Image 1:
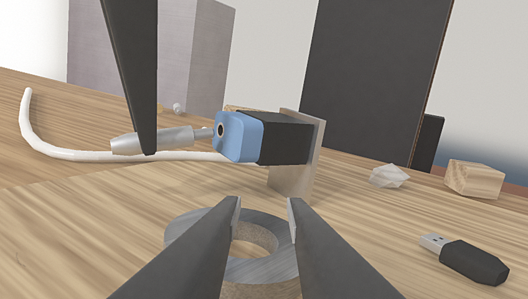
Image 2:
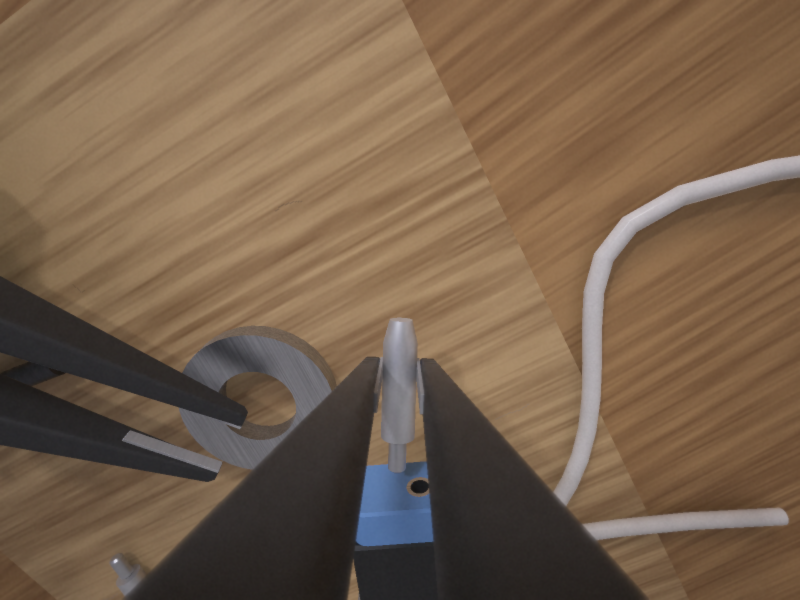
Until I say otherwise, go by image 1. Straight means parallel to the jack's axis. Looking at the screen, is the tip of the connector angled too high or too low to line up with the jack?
Too high
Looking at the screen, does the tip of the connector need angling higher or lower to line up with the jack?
Lower
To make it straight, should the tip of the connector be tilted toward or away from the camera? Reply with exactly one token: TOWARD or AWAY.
AWAY
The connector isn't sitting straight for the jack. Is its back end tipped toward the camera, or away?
Away
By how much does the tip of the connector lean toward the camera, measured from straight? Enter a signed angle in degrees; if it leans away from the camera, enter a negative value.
9.4°
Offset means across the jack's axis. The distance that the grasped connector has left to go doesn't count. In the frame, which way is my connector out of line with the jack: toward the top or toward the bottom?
bottom
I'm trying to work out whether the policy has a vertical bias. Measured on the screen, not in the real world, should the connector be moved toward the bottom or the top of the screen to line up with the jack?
Top
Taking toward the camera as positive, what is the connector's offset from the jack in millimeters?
6.4 mm
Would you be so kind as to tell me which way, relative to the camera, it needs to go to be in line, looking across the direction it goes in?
Away from the camera
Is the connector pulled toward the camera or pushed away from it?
pulled
